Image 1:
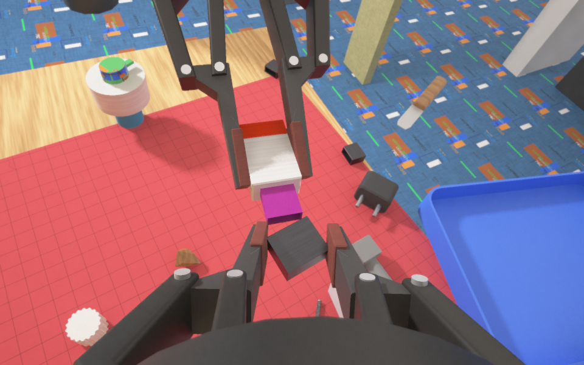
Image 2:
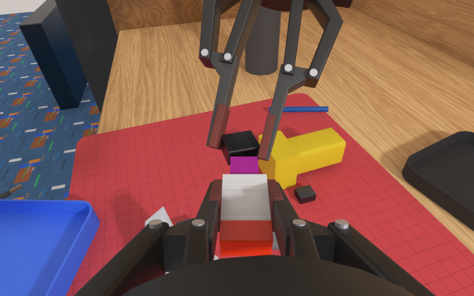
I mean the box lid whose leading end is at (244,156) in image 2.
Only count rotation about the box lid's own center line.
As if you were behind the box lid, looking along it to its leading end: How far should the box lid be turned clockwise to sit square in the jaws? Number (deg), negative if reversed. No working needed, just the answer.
-3
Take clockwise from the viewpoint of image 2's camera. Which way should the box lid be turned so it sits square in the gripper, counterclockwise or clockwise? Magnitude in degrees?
3° clockwise
